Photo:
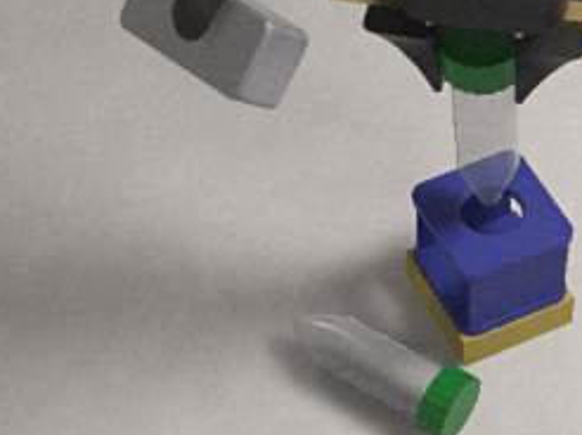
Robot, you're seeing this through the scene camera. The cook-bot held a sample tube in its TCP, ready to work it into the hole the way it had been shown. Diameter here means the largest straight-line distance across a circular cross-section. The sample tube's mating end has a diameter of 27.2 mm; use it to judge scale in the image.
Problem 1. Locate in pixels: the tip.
(489, 200)
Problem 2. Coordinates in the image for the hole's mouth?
(490, 208)
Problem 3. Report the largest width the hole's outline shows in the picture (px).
63
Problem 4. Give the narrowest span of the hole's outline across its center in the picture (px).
48
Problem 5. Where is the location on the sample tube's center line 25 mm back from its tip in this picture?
(487, 161)
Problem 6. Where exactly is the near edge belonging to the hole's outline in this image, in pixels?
(490, 233)
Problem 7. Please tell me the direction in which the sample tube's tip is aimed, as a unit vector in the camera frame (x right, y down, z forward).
[0.09, 0.56, 0.83]
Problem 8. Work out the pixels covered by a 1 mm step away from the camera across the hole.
1.7
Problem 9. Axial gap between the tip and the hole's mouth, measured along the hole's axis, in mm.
7.9 mm
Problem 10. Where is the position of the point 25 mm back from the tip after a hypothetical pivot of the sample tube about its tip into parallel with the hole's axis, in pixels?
(490, 162)
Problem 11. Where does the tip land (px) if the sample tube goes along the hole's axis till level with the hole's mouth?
(488, 212)
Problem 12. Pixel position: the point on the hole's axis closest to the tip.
(491, 197)
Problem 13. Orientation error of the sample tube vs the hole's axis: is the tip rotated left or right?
right
